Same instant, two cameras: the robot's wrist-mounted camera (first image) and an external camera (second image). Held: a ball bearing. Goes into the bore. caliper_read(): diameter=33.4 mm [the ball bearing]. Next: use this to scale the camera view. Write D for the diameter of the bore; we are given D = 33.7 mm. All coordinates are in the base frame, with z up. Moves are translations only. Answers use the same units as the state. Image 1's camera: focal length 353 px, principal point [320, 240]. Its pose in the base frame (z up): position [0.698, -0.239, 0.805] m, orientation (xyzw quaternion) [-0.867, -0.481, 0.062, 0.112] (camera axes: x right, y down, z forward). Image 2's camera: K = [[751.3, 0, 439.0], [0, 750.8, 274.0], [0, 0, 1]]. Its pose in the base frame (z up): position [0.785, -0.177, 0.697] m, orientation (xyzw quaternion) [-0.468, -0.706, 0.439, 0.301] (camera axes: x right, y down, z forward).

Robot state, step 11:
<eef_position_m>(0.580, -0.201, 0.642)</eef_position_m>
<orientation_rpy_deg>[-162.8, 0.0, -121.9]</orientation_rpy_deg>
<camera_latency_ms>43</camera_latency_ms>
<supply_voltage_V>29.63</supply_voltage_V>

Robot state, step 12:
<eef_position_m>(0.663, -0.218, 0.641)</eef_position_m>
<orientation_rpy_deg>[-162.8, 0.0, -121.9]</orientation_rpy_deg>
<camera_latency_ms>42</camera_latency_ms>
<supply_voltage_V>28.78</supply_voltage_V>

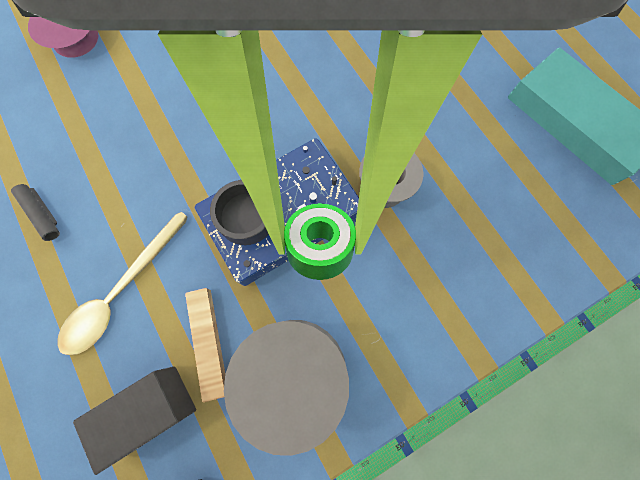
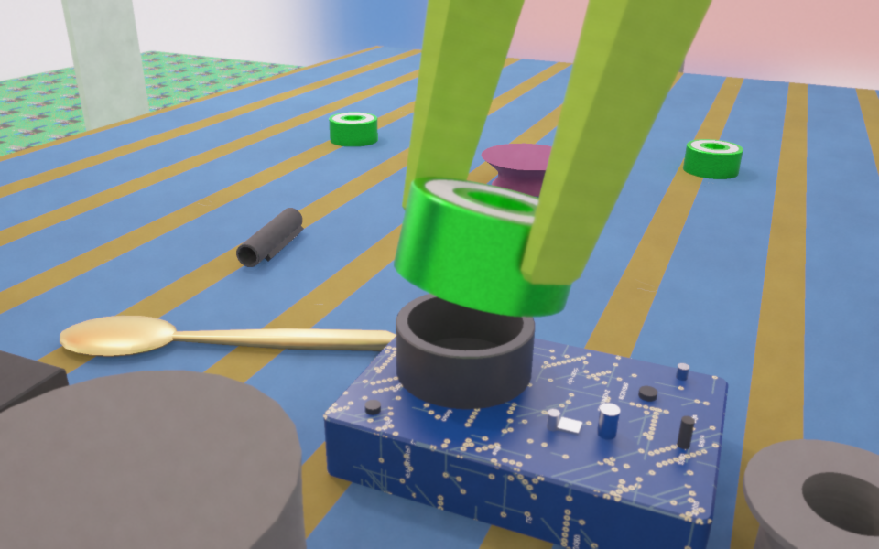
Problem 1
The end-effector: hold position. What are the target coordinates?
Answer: (0.663, -0.218, 0.641)
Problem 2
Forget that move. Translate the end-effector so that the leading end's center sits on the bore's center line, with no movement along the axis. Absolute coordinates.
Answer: (0.605, -0.241, 0.641)
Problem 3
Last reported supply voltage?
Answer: 28.78 V
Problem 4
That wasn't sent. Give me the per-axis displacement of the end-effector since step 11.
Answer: (0.083, -0.017, -0.001)
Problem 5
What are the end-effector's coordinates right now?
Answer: (0.663, -0.218, 0.641)
